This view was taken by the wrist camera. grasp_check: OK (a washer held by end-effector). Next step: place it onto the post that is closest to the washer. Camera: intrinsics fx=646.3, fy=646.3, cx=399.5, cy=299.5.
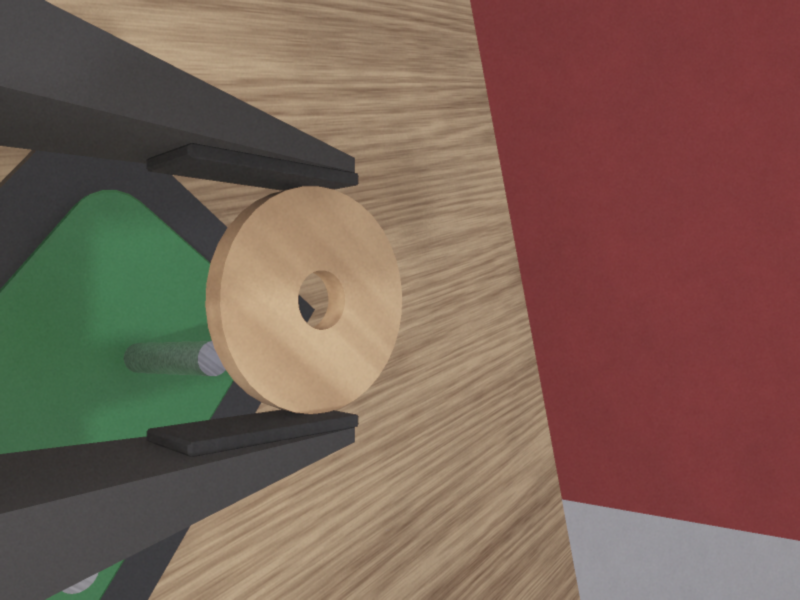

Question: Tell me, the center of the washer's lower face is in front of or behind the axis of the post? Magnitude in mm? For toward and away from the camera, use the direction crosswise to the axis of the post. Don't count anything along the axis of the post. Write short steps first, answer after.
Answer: Leading end at [305, 300], post at [214, 358]
Gap along the axis ≈ 40.9 mm
Pushed straight on, it lands at [197, 310]
Its miss has a component of 15.6 px toward the viewer
Scale that way ≈ 3.89 px/mm
Offset = 15.6 / 3.89 = 4.0 mm
So: In front, 4.0 mm

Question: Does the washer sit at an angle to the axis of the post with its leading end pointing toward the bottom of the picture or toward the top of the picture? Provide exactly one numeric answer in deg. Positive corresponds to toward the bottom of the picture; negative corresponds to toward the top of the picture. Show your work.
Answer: Leading end at [305, 300]
10 mm back along its center line: [339, 300]
If it were straight, that would be at [340, 296]
The difference has a component of 3.4 px toward the bottom of the picture
At about 5.62 px/mm, that's 3.4 / 5.62 = 0.6 mm
Its rear end leans asin(0.6 / 10) = 3° that way, so its leading end points toward the top of the picture
So: -3

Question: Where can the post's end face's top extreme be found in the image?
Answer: [213, 340]

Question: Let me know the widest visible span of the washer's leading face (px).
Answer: 220 px

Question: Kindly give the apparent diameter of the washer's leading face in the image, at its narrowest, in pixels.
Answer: 179 px

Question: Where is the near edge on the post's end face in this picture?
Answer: [197, 359]

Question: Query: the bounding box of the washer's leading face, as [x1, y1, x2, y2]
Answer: [204, 190, 385, 409]

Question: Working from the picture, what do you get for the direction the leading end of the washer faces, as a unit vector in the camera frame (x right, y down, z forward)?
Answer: [-0.71, 0.00, 0.71]

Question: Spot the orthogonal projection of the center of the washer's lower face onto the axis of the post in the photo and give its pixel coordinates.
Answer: [324, 359]

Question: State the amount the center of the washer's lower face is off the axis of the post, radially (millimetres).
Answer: 12.1 mm
